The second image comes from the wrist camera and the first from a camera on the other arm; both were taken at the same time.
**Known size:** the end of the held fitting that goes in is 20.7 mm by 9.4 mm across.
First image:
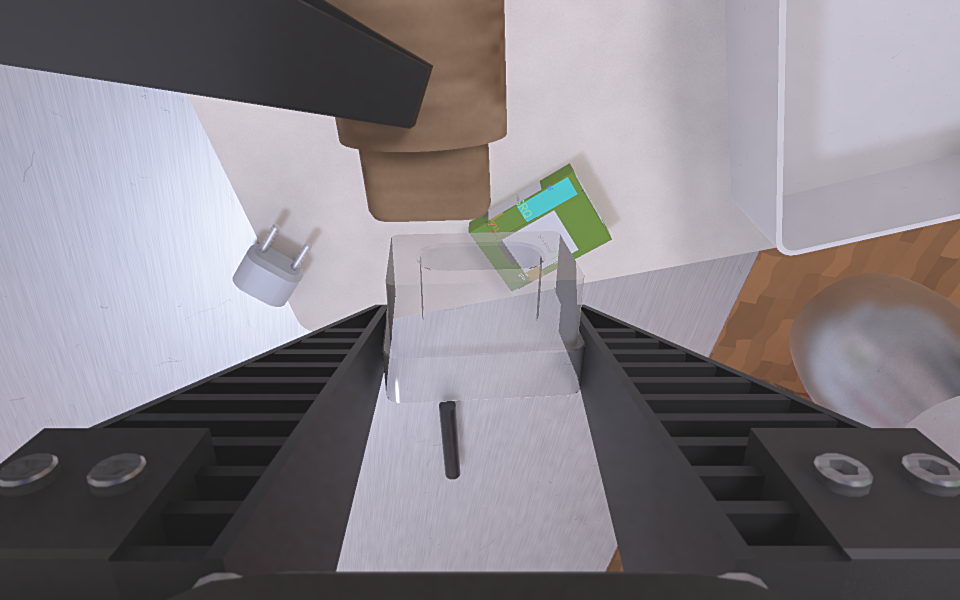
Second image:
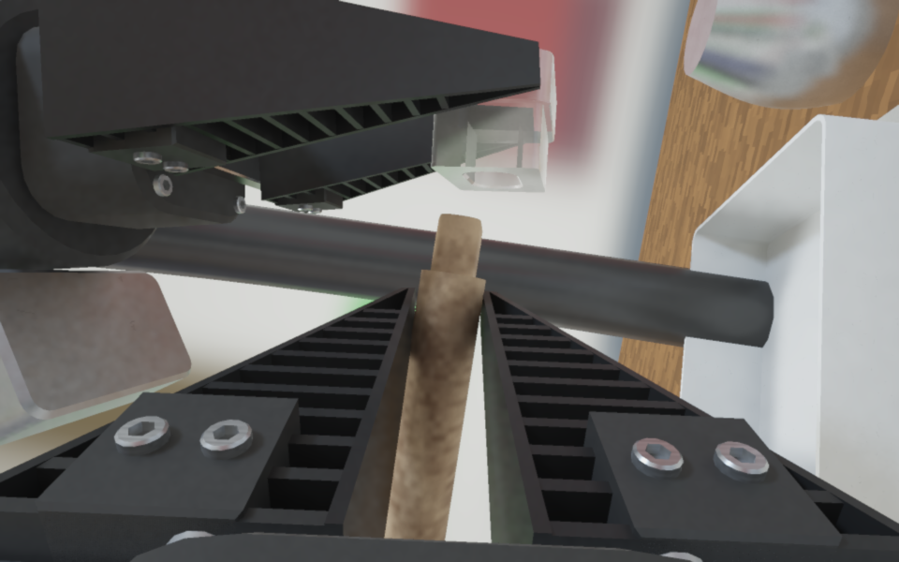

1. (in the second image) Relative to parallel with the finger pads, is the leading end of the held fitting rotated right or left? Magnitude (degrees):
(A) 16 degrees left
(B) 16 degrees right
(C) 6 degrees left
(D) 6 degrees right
D
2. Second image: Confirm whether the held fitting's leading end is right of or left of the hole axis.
Left
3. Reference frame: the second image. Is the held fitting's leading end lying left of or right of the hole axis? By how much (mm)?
Left, 7 mm
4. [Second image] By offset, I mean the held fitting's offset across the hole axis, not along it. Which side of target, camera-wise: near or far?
Near.
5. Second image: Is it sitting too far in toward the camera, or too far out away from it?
Too far in toward the camera
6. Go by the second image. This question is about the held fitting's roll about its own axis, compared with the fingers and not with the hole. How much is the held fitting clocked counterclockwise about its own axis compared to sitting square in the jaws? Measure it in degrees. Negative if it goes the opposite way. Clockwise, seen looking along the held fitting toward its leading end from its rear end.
5
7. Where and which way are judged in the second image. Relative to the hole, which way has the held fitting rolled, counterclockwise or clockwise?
Clockwise
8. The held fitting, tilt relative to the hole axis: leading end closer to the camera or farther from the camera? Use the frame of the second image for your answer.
Farther
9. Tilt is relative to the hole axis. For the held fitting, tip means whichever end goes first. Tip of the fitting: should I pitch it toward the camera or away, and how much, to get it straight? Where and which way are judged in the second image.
Toward, 3°
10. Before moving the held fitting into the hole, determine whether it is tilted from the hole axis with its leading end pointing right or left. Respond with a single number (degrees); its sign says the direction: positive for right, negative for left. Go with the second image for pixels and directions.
5
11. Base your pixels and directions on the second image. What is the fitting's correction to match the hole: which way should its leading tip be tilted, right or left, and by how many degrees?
Left, 5 degrees
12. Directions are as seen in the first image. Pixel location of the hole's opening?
x=481, y=255
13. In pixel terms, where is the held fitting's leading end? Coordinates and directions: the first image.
x=430, y=209
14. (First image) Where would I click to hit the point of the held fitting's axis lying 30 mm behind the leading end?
x=410, y=14
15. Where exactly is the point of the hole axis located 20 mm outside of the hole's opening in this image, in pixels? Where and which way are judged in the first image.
x=482, y=148
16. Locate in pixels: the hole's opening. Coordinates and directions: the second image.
x=493, y=180
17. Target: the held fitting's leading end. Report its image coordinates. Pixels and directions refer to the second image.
x=462, y=221
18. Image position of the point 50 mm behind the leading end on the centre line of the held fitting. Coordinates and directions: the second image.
x=428, y=437
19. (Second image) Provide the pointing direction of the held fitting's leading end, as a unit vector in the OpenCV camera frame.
[0.16, -0.99, 0.02]
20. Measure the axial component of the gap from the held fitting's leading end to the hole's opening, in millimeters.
11 mm
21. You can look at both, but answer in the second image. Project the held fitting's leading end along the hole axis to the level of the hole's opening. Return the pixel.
x=465, y=173
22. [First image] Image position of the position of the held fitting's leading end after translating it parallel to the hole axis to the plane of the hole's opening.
x=432, y=268
